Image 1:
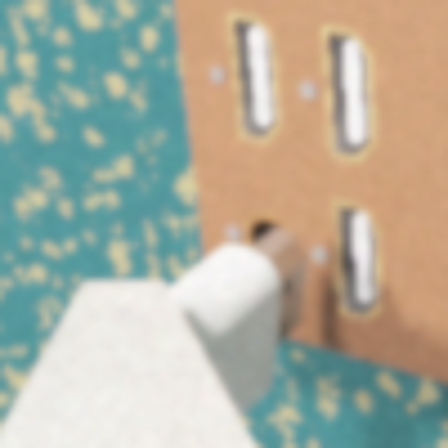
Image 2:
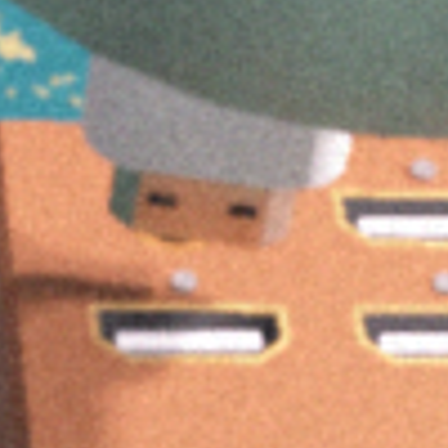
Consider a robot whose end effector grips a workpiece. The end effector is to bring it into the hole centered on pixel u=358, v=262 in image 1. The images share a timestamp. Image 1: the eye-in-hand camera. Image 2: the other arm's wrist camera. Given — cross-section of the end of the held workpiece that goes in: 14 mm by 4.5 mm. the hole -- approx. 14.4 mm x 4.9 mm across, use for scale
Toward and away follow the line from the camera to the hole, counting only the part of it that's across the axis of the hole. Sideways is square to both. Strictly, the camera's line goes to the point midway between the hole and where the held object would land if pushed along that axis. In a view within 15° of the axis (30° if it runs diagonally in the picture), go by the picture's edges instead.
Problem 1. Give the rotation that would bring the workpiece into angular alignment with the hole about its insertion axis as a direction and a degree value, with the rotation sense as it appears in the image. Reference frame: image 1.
anticlockwise 10 deg
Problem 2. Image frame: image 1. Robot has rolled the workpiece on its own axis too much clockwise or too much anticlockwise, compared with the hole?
clockwise
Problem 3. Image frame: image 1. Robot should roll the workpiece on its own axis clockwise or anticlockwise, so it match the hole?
anticlockwise
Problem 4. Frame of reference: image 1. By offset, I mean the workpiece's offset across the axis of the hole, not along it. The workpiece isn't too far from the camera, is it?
Yes, it is.
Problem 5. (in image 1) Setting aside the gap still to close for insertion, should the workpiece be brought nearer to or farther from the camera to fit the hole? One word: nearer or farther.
nearer
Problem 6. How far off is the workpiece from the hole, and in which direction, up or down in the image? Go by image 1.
3 mm up
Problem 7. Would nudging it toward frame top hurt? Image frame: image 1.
Yes
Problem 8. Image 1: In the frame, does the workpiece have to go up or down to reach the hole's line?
It has to go down in the frame.
